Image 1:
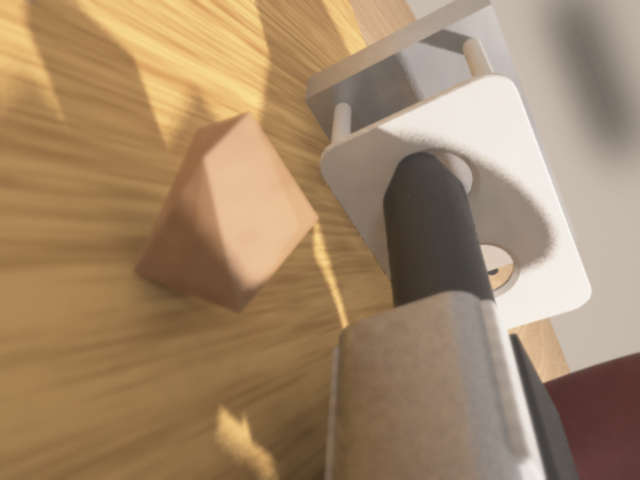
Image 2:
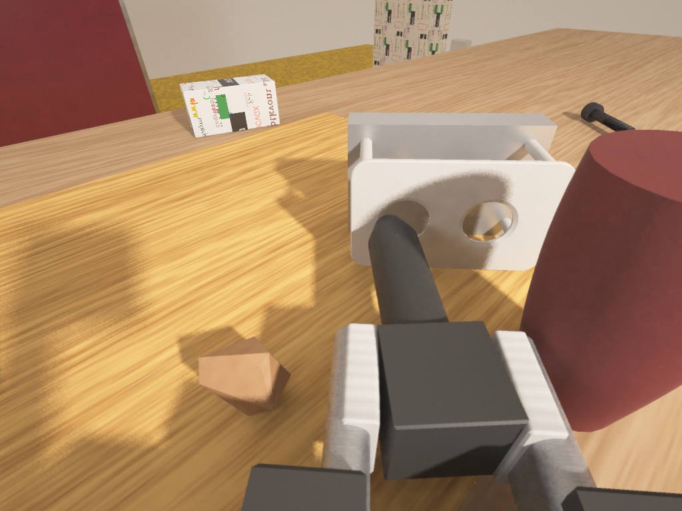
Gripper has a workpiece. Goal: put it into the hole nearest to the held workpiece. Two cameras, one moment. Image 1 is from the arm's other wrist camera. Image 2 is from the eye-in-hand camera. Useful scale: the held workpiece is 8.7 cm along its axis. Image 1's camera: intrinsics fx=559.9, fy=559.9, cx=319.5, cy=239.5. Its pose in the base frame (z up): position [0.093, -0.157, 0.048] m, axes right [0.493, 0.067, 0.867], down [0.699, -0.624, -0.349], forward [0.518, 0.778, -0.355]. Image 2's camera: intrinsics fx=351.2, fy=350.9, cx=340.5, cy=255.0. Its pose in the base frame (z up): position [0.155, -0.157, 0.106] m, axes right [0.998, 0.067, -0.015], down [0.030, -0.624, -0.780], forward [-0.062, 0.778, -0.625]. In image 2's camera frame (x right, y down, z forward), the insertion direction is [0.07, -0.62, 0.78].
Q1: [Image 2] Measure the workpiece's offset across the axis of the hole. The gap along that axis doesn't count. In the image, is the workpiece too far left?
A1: Yes
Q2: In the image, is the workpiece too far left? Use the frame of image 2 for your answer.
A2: Yes
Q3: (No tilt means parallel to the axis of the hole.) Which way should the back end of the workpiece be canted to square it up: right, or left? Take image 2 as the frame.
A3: It should be canted left.
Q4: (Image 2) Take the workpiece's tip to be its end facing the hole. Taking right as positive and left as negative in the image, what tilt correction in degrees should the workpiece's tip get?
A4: 6°
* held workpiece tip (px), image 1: (418, 171)
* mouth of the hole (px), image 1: (434, 187)
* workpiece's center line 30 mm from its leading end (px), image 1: (434, 258)
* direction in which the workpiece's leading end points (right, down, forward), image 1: [0.01, -0.70, 0.72]
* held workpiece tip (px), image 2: (388, 226)
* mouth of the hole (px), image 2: (405, 222)
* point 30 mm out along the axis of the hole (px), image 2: (412, 271)
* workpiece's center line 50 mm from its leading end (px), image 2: (413, 320)
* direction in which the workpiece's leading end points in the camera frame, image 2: [-0.04, -0.62, 0.78]
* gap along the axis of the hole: 0.8 mm
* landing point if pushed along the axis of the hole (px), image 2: (388, 225)
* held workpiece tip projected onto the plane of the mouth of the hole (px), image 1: (418, 169)
